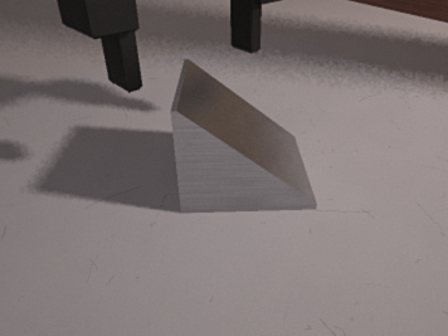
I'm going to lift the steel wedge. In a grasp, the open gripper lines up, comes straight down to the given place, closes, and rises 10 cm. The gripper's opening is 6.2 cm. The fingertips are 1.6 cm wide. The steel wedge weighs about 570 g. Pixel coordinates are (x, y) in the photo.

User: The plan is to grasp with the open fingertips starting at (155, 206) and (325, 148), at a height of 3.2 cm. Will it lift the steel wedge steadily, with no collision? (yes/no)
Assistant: no
